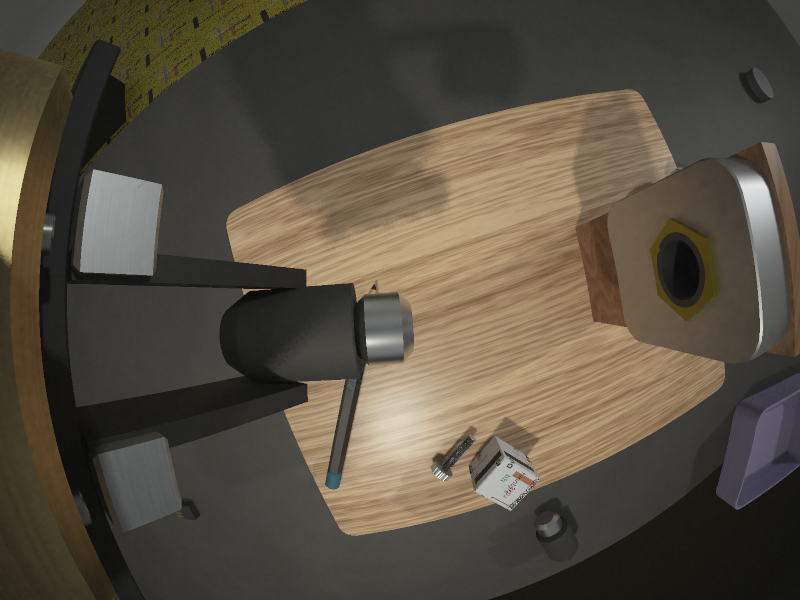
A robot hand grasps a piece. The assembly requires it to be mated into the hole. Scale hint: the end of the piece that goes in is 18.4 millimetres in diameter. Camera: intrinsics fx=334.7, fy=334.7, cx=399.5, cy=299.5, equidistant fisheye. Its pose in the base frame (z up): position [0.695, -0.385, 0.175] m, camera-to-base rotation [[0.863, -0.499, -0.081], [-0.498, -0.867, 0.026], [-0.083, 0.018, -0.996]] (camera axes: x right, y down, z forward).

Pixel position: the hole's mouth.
(679, 270)

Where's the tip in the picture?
(410, 326)

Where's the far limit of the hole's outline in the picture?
(662, 274)

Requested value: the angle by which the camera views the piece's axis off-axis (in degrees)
85

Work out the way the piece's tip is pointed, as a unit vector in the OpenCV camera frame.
[1.00, -0.07, 0.06]

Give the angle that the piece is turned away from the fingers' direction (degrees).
62

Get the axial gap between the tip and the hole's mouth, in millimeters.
86

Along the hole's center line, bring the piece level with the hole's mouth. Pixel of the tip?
(678, 266)

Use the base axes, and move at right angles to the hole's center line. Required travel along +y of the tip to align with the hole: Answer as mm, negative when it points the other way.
-1

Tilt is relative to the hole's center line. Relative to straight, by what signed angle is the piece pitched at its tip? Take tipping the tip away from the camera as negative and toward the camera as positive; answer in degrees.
-9°

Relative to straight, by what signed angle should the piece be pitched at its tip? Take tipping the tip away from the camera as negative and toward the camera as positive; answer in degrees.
+9°

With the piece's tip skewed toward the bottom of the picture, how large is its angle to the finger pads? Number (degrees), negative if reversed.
-5

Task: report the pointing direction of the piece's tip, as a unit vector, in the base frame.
[0.89, -0.43, -0.14]

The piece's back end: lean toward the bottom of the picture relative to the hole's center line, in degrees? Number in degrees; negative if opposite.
-7

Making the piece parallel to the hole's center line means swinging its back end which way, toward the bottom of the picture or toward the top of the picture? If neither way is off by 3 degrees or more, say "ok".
down

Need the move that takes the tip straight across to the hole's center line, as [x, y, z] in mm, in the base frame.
[-0.3, -0.9, 0.0]

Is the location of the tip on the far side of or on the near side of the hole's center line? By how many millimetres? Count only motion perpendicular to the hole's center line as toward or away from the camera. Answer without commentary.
0 mm
